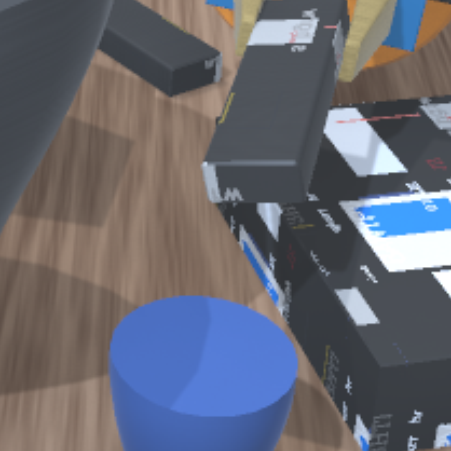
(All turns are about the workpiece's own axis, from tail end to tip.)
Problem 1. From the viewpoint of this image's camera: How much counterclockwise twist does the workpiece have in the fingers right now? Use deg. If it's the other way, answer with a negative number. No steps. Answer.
+18

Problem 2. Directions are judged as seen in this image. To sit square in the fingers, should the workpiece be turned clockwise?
yes

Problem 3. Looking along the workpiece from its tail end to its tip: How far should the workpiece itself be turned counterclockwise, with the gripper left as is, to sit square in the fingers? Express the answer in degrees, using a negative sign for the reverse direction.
+18
